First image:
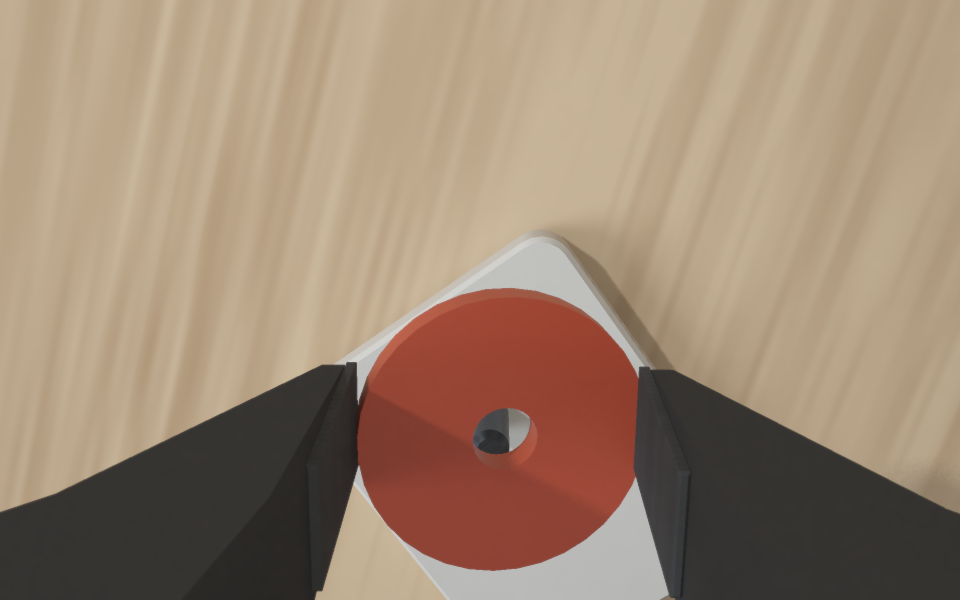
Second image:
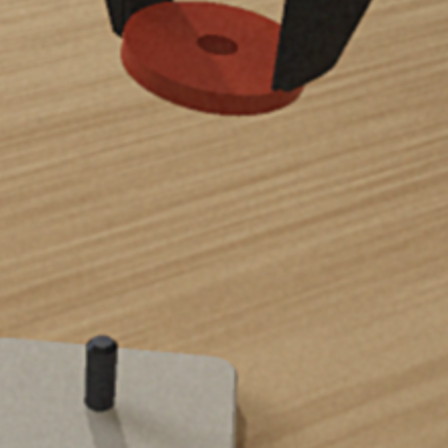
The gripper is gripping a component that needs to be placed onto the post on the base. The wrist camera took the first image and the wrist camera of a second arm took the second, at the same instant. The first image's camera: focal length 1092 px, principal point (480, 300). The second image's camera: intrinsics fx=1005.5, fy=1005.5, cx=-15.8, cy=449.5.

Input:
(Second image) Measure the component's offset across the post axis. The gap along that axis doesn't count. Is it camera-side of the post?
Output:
No.
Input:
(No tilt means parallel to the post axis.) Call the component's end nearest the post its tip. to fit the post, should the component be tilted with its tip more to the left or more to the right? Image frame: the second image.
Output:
right
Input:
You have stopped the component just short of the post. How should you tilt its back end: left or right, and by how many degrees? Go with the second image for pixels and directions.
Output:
Left, 8°
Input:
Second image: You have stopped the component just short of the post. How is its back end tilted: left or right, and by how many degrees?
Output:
Right, 8°
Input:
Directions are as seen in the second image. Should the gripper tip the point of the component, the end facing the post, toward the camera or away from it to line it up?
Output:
Toward the camera
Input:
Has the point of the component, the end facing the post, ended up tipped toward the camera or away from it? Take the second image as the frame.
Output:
Away from it
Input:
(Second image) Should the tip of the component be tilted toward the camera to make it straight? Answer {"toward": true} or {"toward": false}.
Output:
{"toward": true}
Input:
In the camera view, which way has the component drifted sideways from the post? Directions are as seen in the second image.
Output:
To the right
